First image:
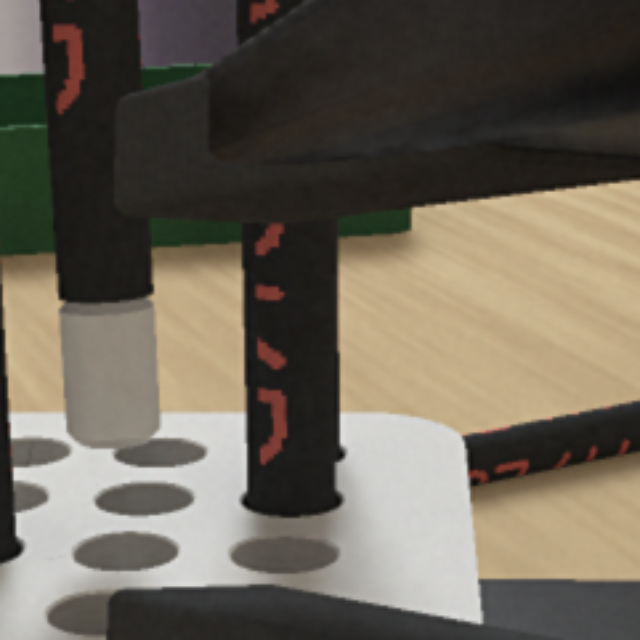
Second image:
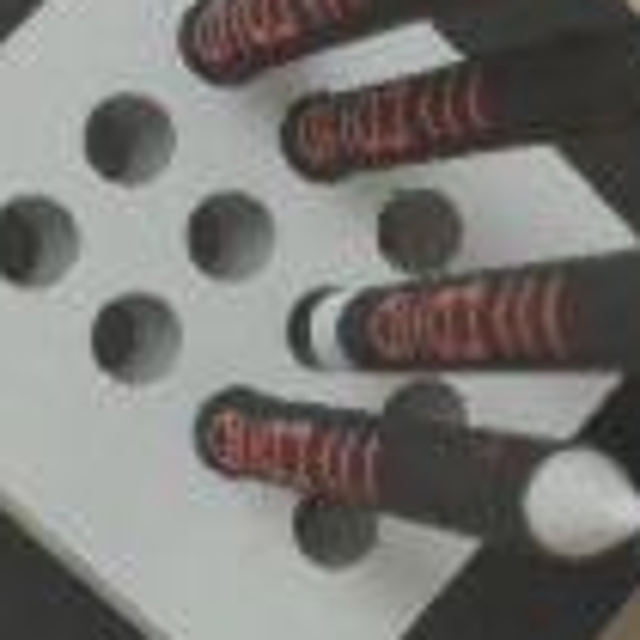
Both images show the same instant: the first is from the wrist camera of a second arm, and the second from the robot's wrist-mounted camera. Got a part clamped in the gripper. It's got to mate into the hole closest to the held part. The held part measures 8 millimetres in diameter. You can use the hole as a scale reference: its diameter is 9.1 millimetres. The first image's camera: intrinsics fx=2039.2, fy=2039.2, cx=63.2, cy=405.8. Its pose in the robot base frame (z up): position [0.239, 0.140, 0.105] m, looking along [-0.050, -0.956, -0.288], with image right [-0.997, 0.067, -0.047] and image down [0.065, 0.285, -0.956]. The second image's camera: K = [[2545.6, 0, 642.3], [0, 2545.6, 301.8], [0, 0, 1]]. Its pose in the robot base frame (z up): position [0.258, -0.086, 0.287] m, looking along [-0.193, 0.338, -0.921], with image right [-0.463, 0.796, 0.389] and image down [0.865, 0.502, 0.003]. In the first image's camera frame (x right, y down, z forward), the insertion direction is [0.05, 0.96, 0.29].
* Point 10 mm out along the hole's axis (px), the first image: (120, 440)
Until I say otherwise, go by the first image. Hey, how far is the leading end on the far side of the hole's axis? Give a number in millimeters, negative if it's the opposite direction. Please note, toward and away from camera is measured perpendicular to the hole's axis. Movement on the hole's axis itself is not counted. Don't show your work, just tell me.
0.9
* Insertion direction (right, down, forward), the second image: [-0.39, 0.00, 0.92]
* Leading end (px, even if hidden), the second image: (348, 332)
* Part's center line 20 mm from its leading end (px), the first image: (100, 205)
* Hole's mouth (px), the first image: (125, 551)
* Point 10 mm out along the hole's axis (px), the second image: (360, 332)
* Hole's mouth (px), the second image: (331, 331)
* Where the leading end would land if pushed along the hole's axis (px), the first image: (118, 547)
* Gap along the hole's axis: 9.7 mm
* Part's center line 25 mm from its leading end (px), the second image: (410, 327)
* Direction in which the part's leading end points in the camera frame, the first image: [0.06, 0.97, 0.21]
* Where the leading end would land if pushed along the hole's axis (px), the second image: (321, 330)
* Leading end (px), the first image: (114, 440)
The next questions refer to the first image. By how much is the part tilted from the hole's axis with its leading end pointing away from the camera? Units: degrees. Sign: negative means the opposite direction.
-4.3
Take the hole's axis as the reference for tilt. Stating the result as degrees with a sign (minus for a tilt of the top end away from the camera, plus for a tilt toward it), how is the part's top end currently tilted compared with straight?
-4.3°
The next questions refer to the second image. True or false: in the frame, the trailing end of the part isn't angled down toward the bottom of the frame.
True
